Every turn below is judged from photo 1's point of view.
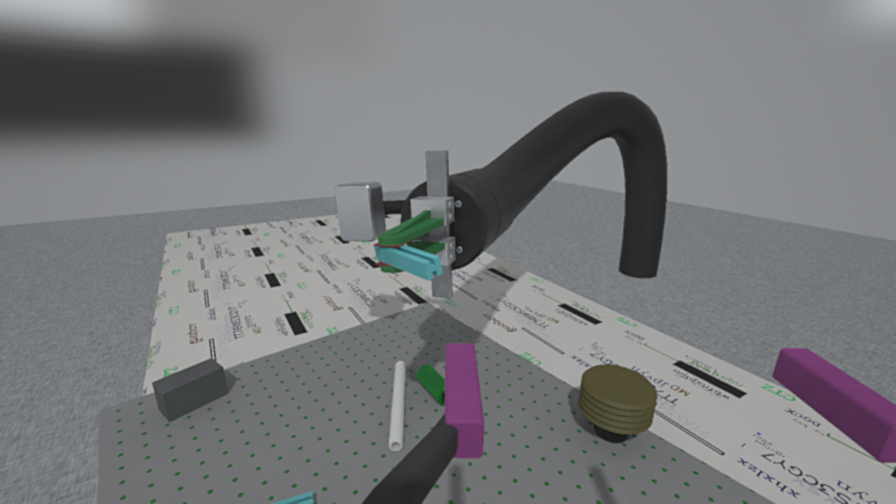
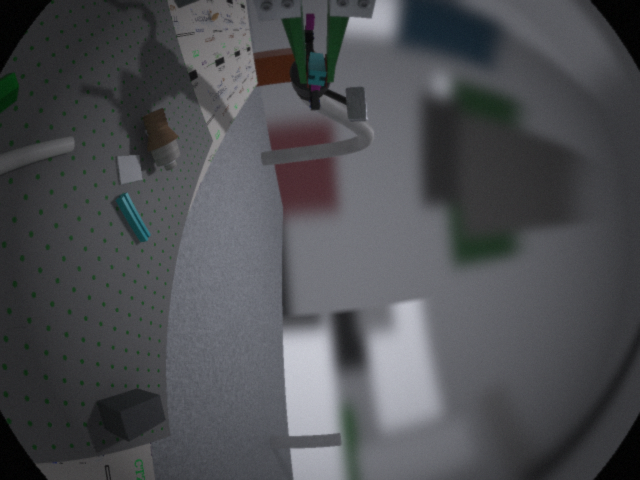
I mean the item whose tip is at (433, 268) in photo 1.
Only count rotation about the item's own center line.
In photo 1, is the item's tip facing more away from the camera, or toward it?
toward

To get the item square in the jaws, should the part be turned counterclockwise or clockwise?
clockwise
